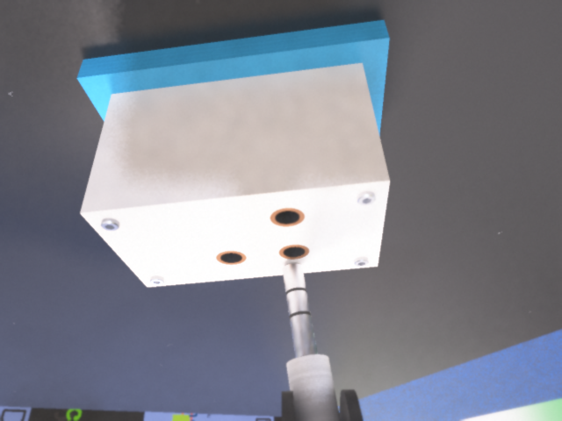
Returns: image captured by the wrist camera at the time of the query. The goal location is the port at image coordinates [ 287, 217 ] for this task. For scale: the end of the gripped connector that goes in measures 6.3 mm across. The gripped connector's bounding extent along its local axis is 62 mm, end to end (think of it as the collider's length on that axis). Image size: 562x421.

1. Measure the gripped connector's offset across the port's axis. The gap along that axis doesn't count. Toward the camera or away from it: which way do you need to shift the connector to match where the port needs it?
Toward
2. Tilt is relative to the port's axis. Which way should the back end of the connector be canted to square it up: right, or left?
It should be canted left.
